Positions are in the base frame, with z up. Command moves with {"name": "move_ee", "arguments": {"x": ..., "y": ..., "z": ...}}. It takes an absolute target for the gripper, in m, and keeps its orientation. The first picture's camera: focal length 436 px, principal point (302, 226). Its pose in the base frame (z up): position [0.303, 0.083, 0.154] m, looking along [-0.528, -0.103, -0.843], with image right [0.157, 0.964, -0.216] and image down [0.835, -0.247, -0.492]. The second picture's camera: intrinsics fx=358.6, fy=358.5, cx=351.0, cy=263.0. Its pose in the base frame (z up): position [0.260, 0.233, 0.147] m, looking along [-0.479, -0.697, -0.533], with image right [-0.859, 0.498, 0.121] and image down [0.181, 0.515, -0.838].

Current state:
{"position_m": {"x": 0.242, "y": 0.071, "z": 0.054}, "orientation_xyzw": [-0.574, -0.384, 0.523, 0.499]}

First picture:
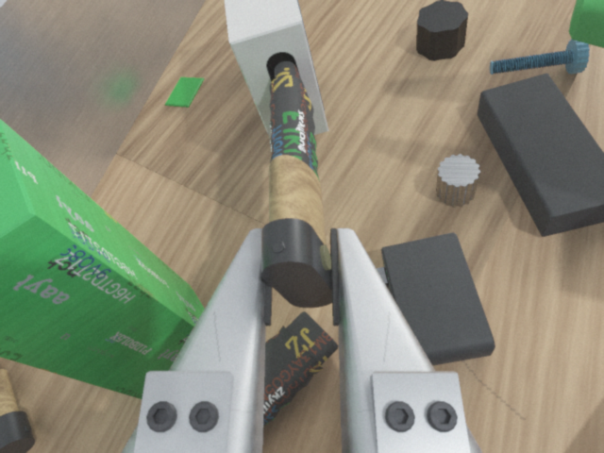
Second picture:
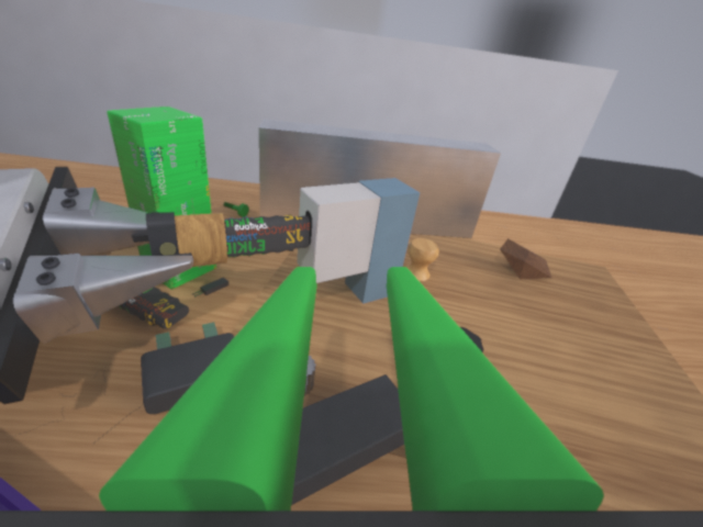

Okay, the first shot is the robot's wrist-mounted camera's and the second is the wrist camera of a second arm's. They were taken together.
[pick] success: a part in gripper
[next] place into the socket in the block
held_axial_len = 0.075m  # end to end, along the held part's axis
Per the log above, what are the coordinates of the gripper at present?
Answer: {"x": 0.242, "y": 0.071, "z": 0.054}
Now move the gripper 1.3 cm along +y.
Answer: {"name": "move_ee", "arguments": {"x": 0.242, "y": 0.084, "z": 0.054}}
